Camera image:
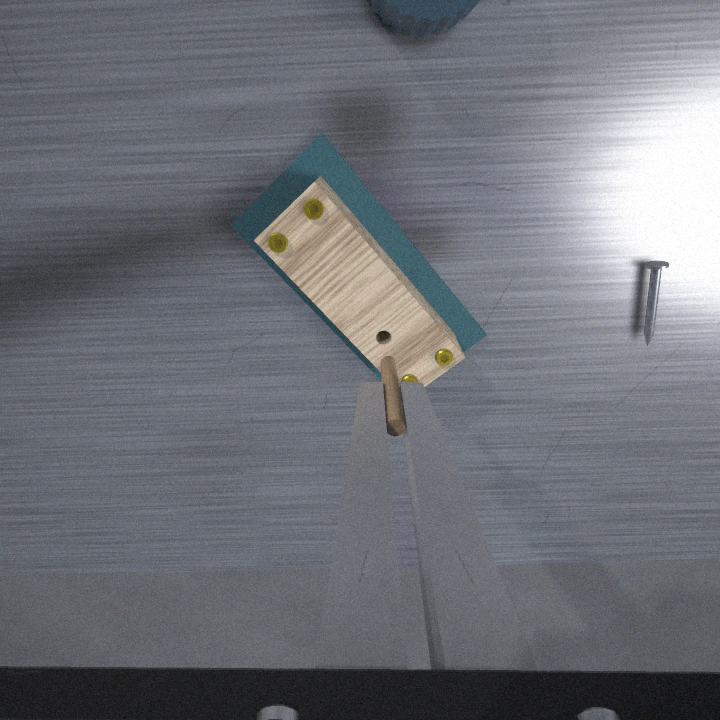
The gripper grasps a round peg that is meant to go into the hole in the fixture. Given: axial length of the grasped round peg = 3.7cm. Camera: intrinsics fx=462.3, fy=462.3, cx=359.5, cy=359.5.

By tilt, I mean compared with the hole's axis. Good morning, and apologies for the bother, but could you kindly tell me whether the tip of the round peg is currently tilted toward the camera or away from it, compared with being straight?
Away
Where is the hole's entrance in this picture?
(383, 337)
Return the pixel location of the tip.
(387, 362)
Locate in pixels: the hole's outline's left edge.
(376, 338)
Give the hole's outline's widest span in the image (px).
15
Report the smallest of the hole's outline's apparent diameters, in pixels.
14
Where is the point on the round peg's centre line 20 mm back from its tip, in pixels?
(391, 393)
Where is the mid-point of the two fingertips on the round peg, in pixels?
(390, 393)
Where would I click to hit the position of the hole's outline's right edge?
(390, 337)
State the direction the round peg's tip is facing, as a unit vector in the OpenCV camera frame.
[0.01, -0.41, 0.91]
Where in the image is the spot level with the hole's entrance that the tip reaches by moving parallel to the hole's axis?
(385, 338)
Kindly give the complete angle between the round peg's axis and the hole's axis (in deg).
2
